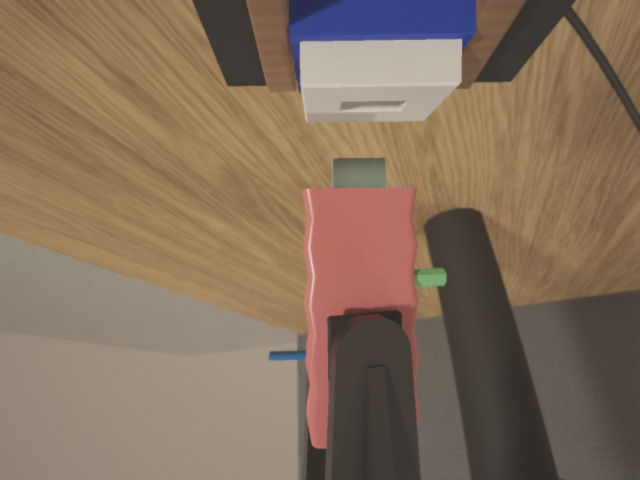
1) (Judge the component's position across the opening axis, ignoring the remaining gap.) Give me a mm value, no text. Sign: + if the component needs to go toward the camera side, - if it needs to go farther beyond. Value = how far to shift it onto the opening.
2.5

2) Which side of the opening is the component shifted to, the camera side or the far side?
The far side, 2.5 mm.

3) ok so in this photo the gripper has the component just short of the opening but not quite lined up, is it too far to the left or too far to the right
too far to the left
